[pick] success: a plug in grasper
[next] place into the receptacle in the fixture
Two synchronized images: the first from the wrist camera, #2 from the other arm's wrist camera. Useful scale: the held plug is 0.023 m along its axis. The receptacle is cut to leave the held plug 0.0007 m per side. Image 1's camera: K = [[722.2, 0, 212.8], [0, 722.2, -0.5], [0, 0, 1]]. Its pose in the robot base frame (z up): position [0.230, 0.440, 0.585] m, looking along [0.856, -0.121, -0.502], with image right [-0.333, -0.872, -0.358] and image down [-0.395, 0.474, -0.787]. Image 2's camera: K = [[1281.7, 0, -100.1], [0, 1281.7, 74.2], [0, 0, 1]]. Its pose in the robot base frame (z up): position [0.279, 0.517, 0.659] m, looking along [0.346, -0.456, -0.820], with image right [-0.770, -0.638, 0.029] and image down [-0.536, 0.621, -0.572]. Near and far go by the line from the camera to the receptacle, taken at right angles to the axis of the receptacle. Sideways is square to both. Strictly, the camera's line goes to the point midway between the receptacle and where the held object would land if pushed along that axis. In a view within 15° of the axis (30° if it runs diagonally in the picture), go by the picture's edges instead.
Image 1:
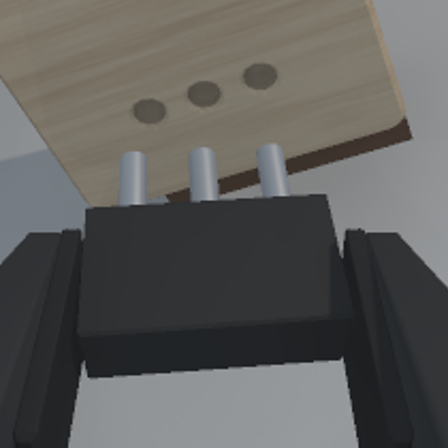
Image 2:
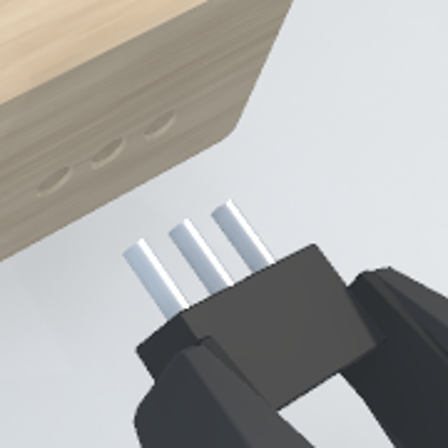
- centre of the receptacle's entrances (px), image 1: x=204, y=96
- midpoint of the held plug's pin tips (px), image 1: x=201, y=156
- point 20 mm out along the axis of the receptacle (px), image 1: x=207, y=213
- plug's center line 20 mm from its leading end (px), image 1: x=214, y=322
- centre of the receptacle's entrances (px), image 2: x=109, y=152
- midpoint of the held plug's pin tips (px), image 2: x=179, y=226
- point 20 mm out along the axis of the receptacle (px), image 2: x=213, y=282
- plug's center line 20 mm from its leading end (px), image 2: x=285, y=377
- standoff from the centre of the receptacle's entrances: 1.29 cm
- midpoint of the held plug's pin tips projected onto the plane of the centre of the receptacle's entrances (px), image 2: x=112, y=144
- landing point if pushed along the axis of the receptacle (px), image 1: x=200, y=86
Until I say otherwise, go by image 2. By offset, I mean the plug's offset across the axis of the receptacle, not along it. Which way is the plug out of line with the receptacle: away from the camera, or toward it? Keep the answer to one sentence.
It is out of line toward the camera.
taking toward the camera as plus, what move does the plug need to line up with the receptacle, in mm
-1.5 mm
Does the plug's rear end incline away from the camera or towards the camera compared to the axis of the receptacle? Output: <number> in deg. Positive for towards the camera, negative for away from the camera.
-7
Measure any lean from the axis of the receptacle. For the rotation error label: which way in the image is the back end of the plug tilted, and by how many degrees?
Left, 4°
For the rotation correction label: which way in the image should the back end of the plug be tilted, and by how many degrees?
Right, 4°
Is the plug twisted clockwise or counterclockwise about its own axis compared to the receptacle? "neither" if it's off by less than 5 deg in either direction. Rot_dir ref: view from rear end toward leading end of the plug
clockwise
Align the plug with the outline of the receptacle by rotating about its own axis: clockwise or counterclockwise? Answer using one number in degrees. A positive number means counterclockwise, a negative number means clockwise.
21
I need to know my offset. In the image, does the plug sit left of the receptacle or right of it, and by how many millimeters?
Right of it, 1.0 mm
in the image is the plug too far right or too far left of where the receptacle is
too far right
